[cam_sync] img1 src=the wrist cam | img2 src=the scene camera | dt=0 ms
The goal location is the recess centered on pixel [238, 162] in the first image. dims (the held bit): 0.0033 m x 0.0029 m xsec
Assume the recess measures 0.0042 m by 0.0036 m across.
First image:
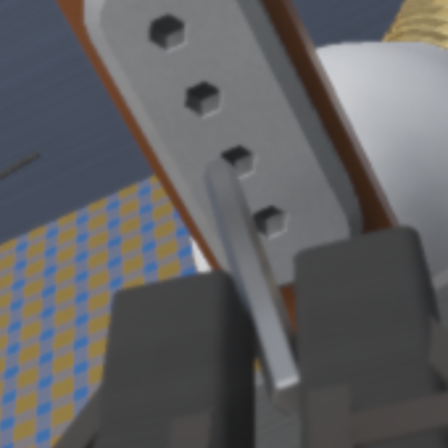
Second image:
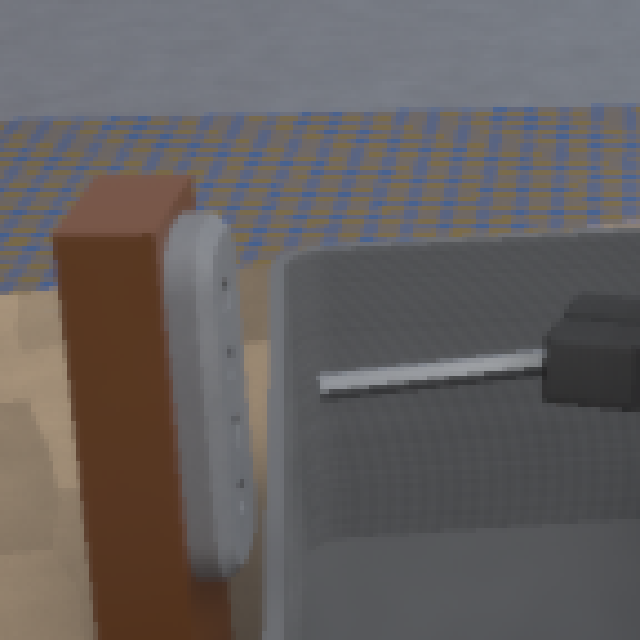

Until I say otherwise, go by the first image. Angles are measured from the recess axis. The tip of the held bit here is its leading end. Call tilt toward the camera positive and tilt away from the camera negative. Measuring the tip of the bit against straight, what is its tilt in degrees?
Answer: -6.3°
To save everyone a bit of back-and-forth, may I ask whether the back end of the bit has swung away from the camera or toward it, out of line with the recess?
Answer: Toward
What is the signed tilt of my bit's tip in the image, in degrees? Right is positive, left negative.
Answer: -5.2°
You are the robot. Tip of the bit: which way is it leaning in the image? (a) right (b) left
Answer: b
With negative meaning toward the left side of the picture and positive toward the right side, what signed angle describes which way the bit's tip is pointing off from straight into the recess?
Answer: -5.2°
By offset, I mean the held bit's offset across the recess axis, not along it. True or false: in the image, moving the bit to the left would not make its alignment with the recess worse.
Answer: False
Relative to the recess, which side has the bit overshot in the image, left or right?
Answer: Left
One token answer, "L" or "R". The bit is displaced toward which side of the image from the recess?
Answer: L
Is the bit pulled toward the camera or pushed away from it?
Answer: pulled
